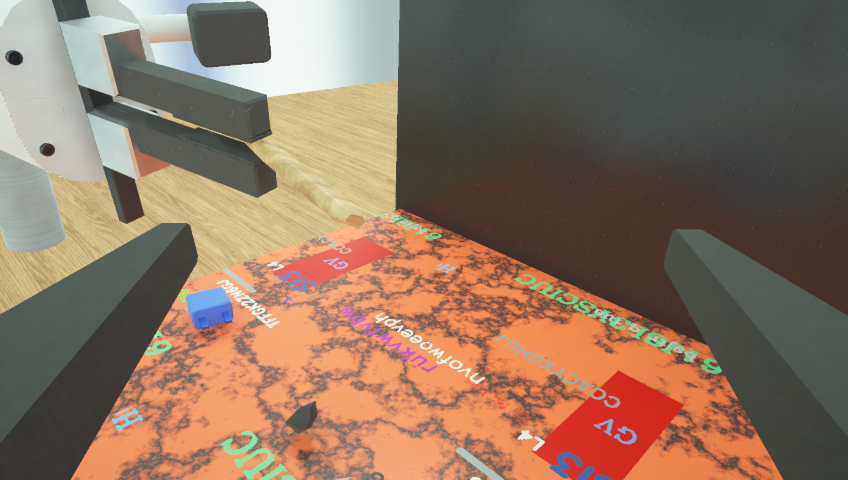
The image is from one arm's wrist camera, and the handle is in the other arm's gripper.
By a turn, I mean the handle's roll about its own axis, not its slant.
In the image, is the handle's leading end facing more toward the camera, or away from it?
toward
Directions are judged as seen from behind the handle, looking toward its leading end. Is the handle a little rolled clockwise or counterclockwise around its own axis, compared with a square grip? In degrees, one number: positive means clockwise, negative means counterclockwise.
-31.1
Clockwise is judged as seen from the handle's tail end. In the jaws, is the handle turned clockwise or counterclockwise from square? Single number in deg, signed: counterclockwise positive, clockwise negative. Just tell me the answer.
31.1
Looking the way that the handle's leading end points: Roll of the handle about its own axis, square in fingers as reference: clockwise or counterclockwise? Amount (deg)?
31.1° counterclockwise
